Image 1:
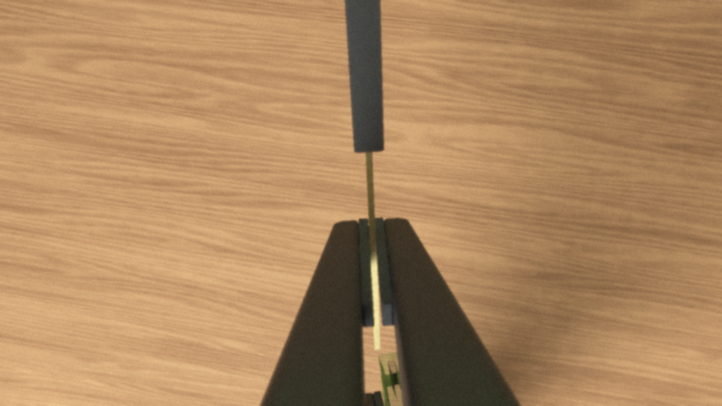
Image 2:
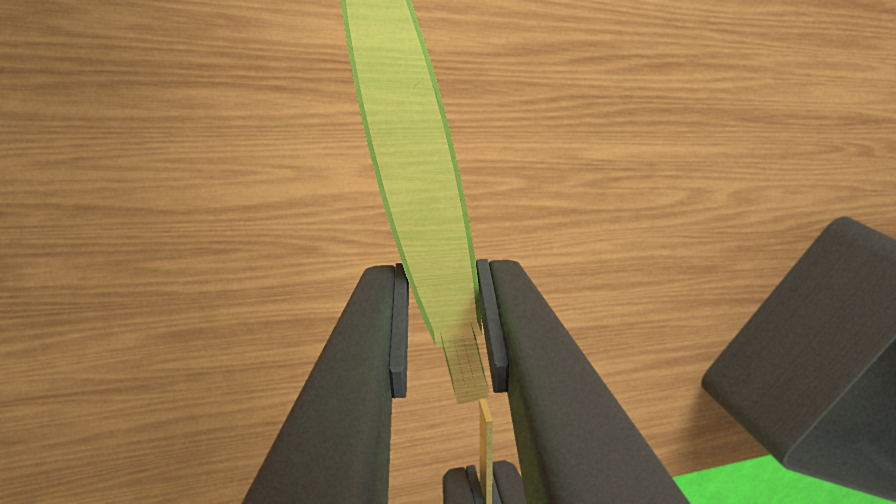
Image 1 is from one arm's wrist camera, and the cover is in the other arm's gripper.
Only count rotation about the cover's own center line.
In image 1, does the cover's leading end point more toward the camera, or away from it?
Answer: Toward
